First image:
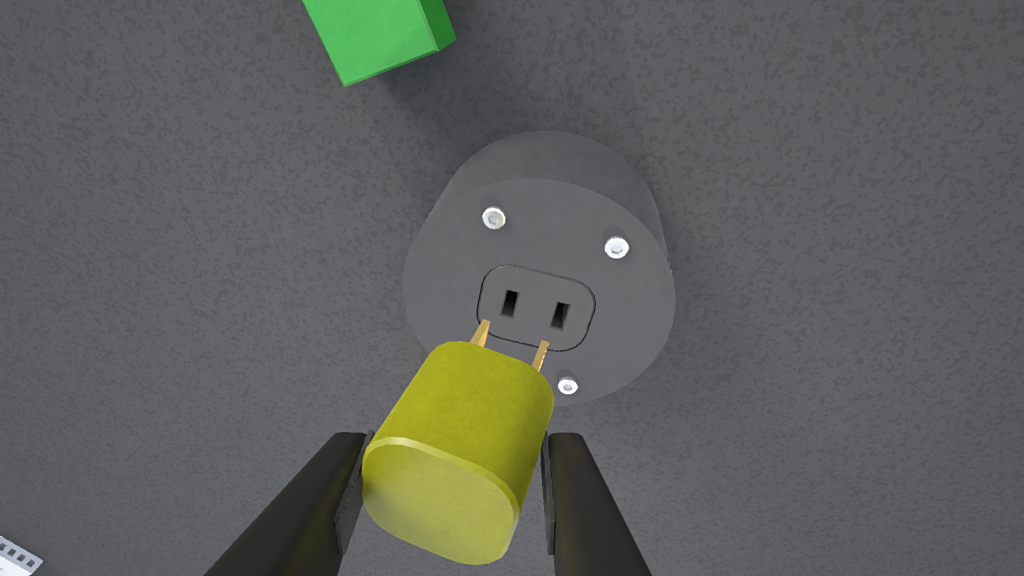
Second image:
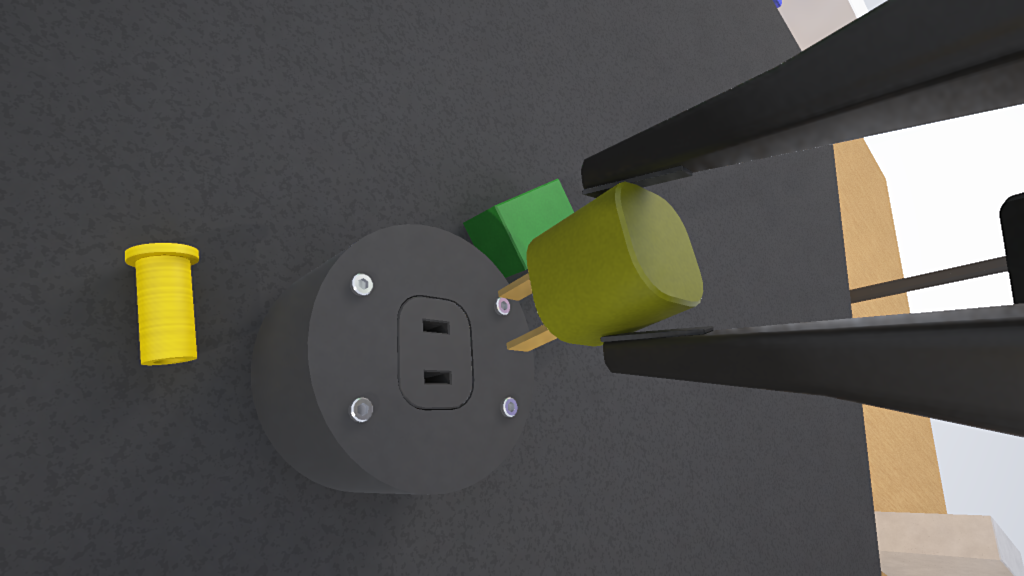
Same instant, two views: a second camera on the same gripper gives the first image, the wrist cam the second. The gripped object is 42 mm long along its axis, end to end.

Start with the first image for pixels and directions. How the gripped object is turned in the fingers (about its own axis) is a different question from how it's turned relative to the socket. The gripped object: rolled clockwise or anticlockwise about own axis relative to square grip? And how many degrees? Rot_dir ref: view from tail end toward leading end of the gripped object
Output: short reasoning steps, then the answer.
Across its leading end, its midline runs from (481, 329) to (545, 352)
Square in the fingers, that would run from (480, 335) to (546, 346)
So it's rolled about 12° clockwise
Answer: Clockwise, 12 deg

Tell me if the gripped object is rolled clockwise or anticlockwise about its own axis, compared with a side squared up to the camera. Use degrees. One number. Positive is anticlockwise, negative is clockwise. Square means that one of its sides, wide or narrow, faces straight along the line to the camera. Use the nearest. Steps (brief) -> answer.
Across its leading end, its midline runs from (481, 329) to (545, 352)
Square to the camera, that would run from (482, 326) to (544, 355)
So it's rolled about 8° anticlockwise
Answer: 8

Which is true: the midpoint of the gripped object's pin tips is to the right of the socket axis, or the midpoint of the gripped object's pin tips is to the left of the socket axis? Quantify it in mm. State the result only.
Left, 3.5 mm

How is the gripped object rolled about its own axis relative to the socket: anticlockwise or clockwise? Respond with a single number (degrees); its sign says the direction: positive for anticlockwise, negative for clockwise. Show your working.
Across its leading end, its midline runs from (481, 329) to (545, 352)
Matched to the socket, that would run from (481, 330) to (545, 352)
So it's rolled about 1° clockwise
Answer: -1

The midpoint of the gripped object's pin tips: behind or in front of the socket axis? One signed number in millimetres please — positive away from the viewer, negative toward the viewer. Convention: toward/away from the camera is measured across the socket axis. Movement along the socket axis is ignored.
-6.3

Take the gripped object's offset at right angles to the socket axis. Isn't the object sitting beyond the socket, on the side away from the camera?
No

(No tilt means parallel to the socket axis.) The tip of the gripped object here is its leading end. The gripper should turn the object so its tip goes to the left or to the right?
So the tip goes to the left.

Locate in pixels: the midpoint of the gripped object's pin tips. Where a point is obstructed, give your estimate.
(513, 341)

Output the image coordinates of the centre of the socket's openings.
(534, 310)

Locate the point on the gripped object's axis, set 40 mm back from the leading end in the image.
(438, 499)

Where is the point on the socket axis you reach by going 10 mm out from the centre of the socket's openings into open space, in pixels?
(530, 335)

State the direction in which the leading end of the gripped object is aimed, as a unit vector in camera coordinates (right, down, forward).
[0.27, -0.49, 0.82]

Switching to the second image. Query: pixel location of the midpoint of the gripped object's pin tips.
(511, 321)

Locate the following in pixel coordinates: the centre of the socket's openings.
(437, 351)

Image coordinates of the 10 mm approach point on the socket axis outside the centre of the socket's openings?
(461, 344)

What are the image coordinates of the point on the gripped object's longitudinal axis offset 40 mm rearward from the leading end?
(656, 245)

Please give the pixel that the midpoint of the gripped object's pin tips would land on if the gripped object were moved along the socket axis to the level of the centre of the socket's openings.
(456, 338)

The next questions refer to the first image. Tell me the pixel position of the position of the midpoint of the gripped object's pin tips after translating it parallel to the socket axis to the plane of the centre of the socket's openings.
(524, 286)
